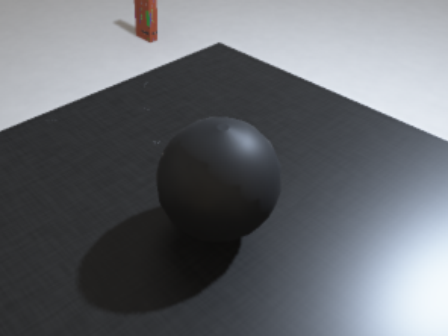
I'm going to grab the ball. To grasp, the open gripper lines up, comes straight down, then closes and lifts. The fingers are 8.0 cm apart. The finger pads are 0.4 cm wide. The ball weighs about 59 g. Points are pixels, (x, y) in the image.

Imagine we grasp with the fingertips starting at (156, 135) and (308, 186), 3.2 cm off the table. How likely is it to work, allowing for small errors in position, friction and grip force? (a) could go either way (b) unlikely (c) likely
a
